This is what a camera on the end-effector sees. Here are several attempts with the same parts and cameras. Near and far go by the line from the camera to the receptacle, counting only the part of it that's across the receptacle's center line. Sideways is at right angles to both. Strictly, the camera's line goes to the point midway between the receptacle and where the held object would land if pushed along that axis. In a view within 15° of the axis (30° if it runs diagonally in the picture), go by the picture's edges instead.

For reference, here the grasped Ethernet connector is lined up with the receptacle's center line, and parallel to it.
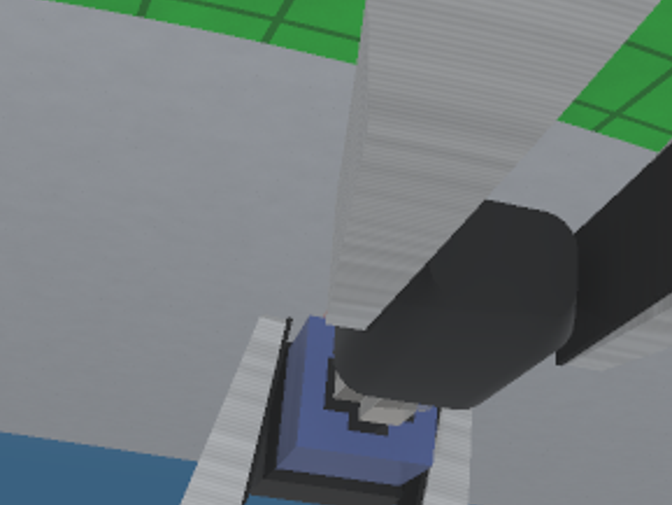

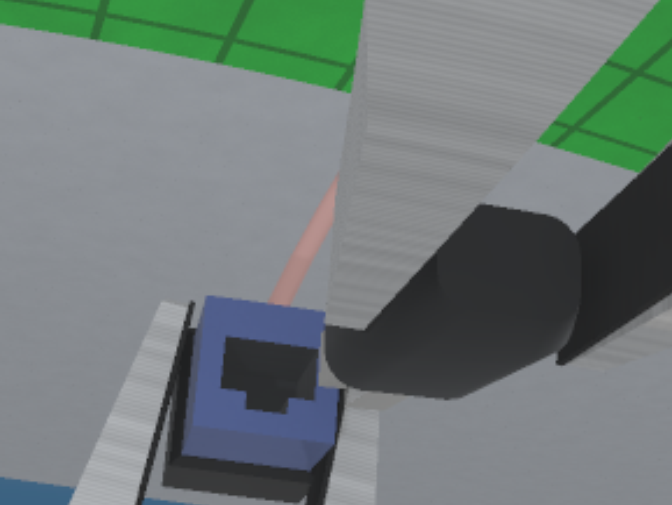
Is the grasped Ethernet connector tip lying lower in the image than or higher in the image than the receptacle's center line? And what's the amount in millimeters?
0.7 mm lower

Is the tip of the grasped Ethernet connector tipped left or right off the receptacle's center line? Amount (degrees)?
3° left

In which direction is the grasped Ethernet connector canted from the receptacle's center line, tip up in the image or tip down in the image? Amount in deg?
5° up

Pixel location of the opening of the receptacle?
x=270, y=368

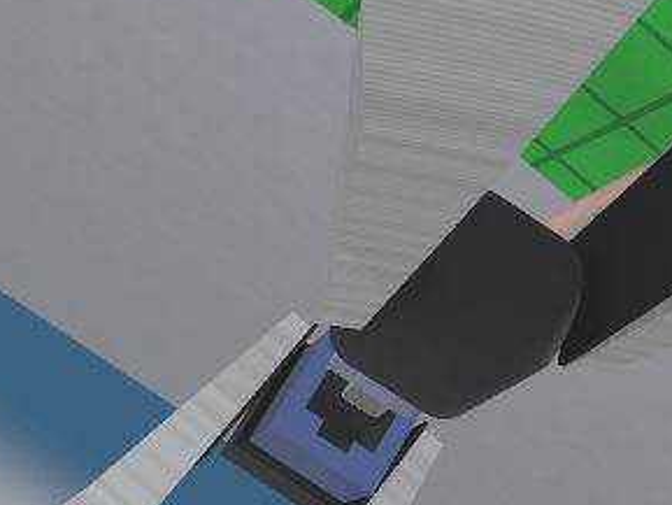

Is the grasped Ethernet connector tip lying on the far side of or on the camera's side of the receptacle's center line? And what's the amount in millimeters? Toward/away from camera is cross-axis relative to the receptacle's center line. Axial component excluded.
1.9 mm to the camera's side

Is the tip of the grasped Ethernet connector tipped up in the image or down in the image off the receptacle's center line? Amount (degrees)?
3° down

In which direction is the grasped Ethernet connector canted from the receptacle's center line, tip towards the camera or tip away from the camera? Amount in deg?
0°

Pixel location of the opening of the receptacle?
x=351, y=411

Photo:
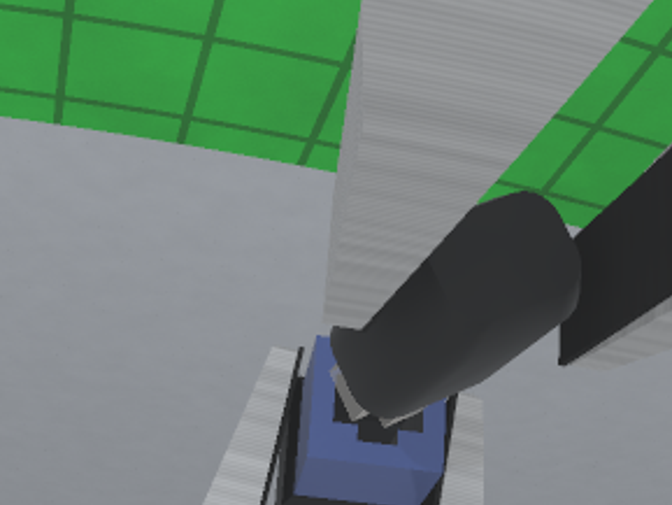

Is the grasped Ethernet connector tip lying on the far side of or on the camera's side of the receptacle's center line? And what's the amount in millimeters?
1.3 mm to the camera's side

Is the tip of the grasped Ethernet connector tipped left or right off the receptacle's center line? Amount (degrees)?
7° left

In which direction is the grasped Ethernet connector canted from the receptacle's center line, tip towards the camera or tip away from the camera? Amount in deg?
6° away

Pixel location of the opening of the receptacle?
x=379, y=402

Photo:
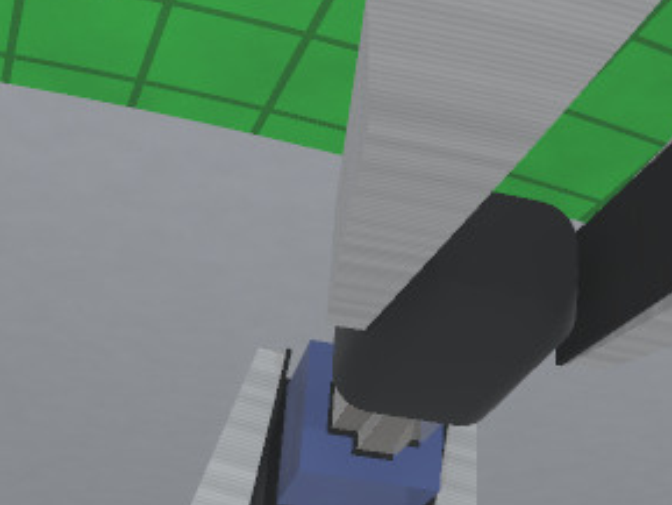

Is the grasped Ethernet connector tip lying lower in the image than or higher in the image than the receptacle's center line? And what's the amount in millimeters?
0.1 mm lower

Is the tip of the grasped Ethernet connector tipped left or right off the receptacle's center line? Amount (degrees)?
0°

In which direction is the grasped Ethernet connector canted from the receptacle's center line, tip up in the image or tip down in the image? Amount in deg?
0°

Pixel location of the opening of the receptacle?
x=375, y=414

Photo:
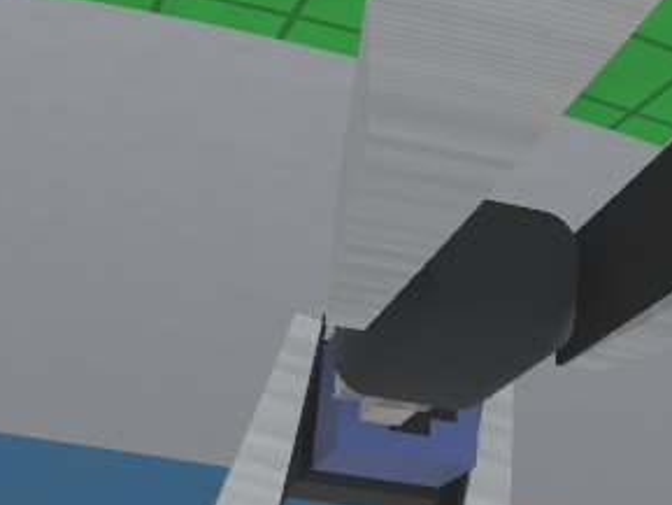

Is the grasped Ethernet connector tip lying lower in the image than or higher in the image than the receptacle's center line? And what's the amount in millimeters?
1.0 mm higher

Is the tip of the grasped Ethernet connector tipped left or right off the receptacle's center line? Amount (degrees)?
0°

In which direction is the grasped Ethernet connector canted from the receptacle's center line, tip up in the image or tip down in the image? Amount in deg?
0°

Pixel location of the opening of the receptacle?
x=412, y=388

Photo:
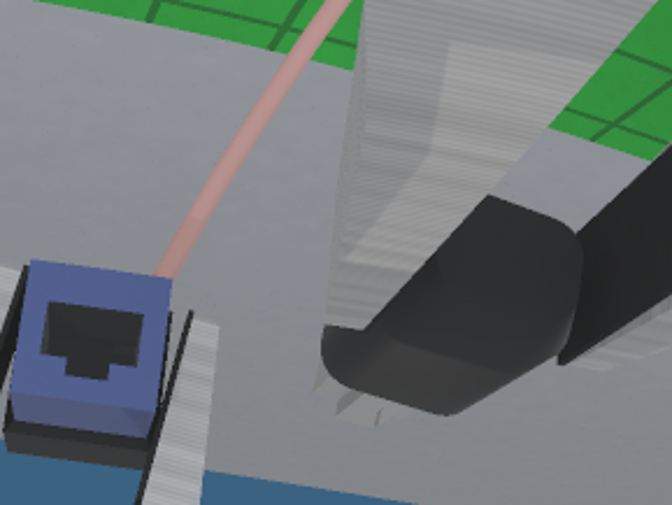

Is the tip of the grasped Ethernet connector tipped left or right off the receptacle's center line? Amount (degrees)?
2° left

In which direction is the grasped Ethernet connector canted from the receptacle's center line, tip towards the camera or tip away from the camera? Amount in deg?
1° towards

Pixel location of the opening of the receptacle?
x=92, y=333

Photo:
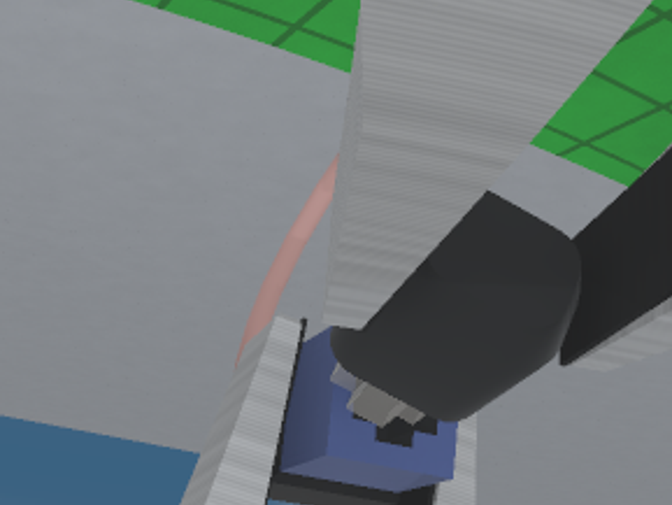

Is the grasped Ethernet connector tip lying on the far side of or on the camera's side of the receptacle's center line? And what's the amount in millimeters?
2.5 mm to the camera's side

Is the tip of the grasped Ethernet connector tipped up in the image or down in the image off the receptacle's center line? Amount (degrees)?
7° down

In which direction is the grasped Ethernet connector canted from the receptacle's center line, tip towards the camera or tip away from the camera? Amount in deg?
9° away

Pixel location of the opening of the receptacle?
x=397, y=400
